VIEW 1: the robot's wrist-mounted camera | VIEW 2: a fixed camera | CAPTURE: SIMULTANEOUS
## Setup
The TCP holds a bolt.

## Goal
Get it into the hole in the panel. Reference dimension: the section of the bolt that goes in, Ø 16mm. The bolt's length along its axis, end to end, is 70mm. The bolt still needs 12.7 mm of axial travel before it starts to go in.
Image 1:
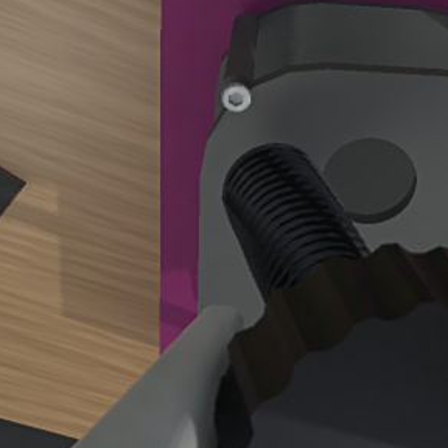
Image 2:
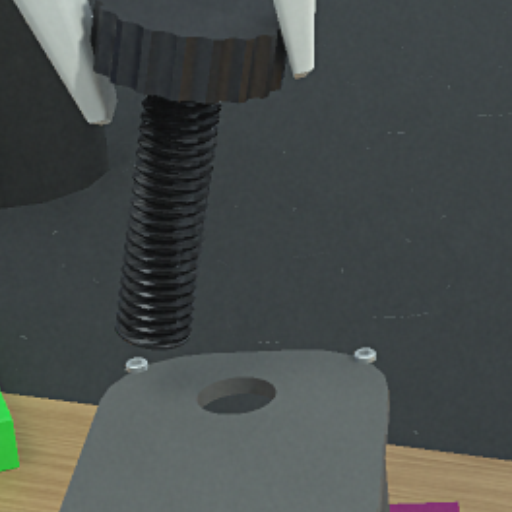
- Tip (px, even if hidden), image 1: (271, 187)
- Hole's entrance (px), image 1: (369, 181)
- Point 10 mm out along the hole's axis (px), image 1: (373, 207)
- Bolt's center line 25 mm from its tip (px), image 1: (309, 261)
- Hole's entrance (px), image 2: (236, 395)
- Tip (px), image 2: (152, 333)
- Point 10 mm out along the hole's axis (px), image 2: (231, 350)
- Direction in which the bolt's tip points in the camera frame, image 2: [-0.13, 0.94, 0.31]
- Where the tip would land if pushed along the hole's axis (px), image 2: (159, 389)
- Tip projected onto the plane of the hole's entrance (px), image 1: (272, 155)
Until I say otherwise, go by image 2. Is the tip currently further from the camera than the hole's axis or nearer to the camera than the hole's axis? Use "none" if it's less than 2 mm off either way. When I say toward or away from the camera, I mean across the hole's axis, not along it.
Further
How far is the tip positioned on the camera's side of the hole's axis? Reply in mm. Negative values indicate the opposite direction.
-7.0
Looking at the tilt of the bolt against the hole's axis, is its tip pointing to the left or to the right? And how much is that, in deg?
13 degrees left
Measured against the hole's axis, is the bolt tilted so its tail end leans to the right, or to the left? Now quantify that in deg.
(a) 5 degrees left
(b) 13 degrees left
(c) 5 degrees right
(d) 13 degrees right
d
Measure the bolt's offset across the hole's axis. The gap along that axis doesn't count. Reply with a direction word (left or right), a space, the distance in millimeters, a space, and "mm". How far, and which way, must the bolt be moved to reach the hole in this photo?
right 15.5 mm
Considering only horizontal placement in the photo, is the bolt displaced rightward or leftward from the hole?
It's displaced leftward.
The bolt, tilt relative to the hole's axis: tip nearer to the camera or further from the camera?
Further
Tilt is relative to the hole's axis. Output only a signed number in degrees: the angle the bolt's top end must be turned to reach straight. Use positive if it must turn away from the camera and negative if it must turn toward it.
2
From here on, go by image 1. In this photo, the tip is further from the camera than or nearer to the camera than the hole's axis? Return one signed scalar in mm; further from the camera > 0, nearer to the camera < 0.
-5.9
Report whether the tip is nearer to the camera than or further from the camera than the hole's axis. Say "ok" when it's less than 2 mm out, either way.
Nearer
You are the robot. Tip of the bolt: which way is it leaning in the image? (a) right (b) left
b
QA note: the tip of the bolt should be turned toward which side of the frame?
Right
